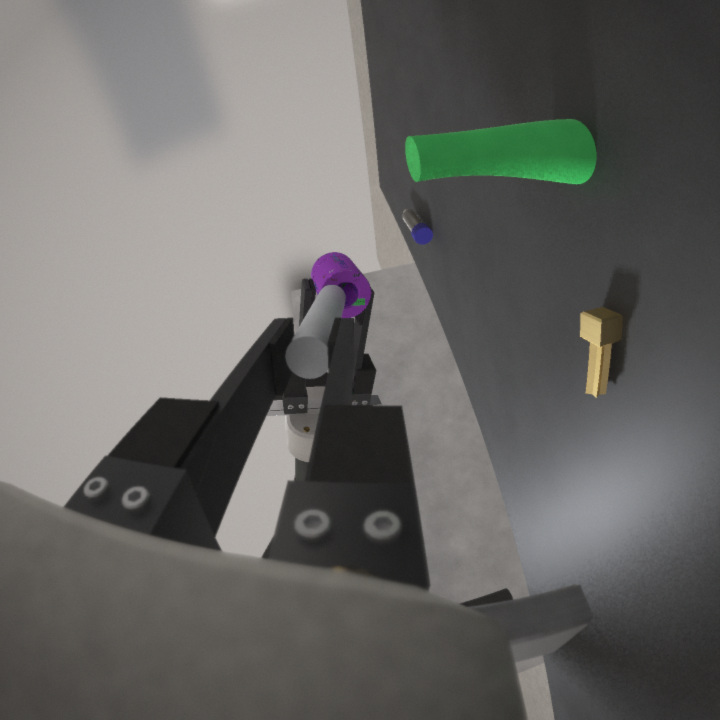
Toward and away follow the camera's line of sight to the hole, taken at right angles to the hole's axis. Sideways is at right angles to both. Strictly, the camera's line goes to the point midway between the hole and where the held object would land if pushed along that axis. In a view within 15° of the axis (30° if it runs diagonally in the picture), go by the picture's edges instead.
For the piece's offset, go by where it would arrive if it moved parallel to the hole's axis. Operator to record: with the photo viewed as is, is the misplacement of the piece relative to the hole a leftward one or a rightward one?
Leftward

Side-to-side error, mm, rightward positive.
-7 mm

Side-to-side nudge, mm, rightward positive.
7 mm

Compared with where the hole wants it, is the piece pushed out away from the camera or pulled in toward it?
Pulled in

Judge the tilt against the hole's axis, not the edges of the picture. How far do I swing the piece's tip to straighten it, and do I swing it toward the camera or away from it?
15°, toward the camera

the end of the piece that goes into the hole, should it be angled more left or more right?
left

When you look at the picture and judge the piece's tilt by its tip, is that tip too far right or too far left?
The tip is too far right.

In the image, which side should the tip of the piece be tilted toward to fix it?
Left
